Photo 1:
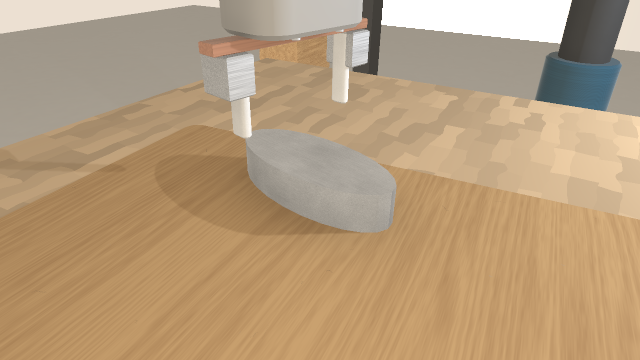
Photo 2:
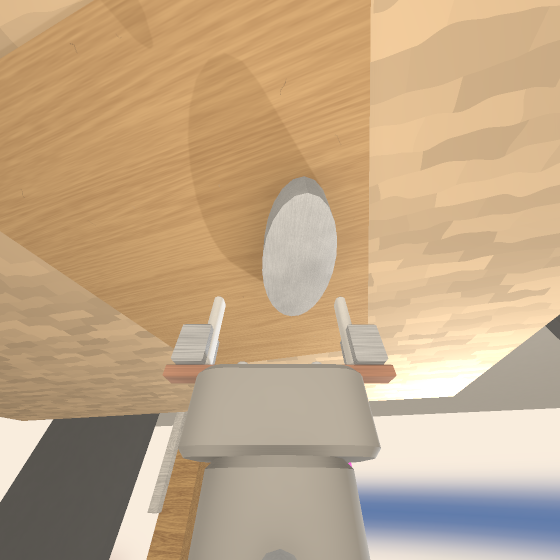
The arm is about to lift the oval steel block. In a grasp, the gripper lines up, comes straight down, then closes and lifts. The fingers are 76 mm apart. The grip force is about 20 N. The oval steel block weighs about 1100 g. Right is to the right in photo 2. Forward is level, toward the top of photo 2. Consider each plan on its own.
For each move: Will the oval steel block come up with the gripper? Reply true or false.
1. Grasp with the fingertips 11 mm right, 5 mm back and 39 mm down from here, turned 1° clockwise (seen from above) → true
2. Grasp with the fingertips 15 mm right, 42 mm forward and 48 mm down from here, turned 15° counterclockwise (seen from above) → false
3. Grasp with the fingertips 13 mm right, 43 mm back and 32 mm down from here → false
